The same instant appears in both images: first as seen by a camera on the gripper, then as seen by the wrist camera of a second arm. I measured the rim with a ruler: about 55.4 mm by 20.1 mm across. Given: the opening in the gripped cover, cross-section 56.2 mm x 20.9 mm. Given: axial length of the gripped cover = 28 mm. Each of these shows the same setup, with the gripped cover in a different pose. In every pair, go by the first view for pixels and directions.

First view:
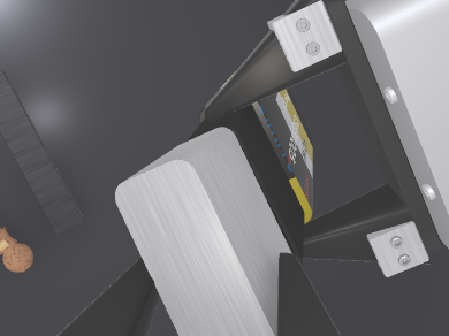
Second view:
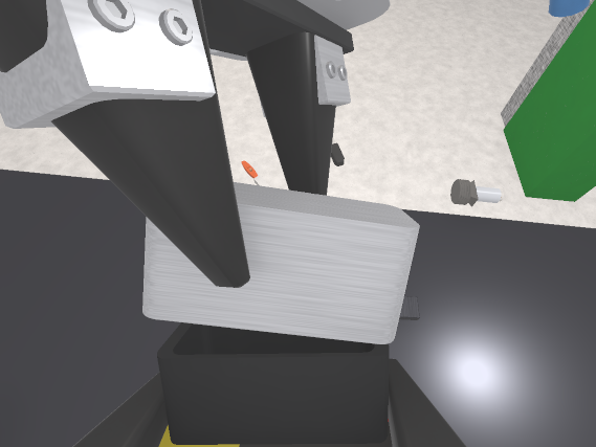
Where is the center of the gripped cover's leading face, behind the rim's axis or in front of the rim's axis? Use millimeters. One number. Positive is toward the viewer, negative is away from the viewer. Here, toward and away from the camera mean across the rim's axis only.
0.1
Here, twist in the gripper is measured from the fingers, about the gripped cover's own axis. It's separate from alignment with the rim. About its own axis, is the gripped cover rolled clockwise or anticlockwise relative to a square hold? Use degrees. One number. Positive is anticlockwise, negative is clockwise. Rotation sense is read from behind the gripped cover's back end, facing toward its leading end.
27
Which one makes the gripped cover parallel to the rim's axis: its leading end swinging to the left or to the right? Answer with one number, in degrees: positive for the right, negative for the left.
-7
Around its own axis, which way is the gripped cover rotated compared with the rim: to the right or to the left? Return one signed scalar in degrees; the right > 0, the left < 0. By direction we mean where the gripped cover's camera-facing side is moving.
-3
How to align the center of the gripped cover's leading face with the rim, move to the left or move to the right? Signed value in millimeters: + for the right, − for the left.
0.1
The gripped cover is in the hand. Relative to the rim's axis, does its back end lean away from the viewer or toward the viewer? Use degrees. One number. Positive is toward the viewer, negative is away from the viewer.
8

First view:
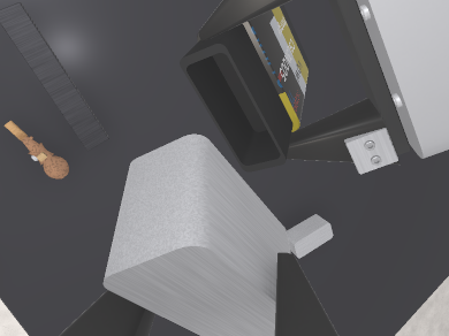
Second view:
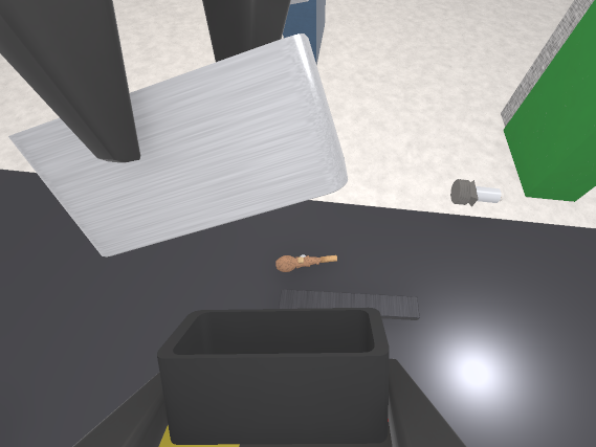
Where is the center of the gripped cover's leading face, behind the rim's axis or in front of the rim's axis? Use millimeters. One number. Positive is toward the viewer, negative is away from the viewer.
-7.0
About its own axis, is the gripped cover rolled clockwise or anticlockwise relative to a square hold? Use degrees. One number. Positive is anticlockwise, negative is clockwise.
23
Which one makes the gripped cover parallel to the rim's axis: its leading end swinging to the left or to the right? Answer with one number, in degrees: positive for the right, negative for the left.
21
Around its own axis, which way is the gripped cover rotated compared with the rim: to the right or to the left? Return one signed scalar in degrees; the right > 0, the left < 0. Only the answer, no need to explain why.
1
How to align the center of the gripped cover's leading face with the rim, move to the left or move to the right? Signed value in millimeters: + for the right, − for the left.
-6.8
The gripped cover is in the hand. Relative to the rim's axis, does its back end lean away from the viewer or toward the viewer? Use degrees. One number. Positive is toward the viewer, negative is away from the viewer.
-1

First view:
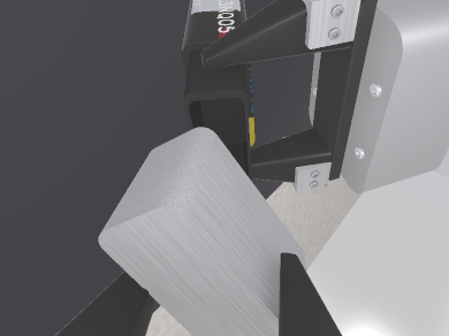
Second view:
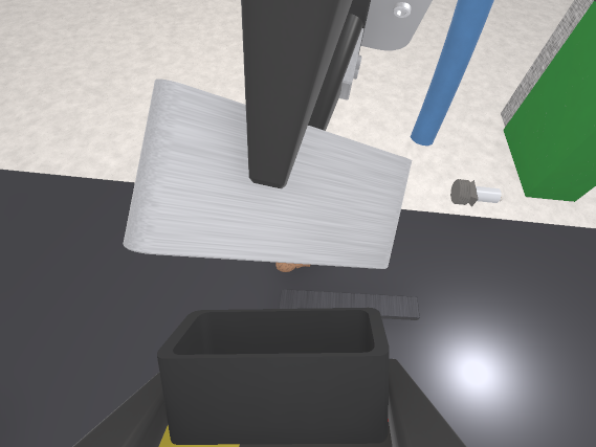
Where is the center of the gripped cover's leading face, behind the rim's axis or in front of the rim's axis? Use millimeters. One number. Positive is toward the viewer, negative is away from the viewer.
0.6
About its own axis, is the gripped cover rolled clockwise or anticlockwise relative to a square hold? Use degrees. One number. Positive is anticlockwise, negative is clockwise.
30
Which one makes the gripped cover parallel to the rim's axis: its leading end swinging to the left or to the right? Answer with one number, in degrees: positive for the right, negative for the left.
-10
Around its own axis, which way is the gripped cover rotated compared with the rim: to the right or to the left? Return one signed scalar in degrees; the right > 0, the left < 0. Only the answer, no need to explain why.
-30
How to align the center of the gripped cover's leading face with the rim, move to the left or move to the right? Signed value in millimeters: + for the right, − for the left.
-2.5
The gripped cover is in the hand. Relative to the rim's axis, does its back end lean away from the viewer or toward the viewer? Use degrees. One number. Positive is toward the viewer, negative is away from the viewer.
13
